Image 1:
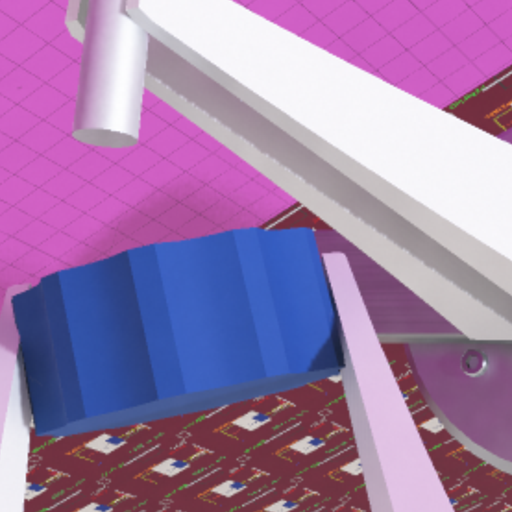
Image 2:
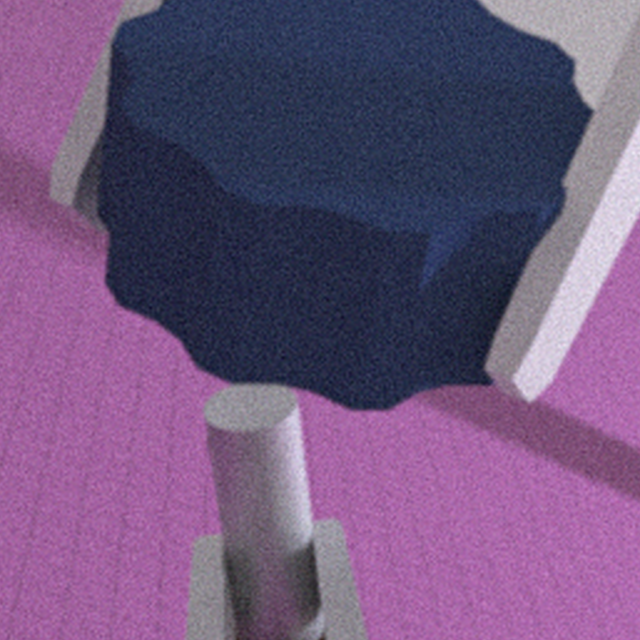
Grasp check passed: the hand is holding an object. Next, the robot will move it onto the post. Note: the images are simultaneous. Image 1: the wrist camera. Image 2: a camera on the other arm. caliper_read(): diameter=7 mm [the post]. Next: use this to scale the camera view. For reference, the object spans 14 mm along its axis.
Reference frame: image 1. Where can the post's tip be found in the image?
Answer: (104, 138)
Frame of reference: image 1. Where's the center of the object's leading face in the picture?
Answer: (165, 270)
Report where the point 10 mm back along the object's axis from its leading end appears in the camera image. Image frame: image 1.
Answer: (186, 367)
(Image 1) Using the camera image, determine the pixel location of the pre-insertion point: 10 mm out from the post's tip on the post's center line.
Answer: (94, 229)
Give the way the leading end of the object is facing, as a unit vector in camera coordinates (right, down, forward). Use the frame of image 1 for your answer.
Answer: [-0.21, -0.94, 0.26]
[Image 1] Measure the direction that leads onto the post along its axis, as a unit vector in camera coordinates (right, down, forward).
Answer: [0.10, -0.96, 0.27]
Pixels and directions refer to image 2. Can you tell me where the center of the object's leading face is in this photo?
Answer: (327, 252)
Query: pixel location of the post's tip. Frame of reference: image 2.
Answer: (250, 405)
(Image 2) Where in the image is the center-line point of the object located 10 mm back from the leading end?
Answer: (351, 130)
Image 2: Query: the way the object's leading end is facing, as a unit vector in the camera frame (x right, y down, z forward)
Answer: [-0.14, 0.76, 0.64]
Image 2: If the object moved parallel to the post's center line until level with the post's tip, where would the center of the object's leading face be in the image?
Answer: (345, 422)
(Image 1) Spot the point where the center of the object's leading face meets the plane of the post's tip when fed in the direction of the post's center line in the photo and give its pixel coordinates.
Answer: (178, 142)
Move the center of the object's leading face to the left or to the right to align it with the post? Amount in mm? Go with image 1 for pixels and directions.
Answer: 8 mm left
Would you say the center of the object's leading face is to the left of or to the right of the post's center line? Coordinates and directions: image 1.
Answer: right
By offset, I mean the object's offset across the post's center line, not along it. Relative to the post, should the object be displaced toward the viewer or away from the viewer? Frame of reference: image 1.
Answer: Away from the viewer
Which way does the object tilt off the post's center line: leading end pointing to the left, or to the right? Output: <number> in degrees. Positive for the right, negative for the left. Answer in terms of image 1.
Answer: -18
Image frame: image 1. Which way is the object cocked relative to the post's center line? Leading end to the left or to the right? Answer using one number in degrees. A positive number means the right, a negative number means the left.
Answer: -18
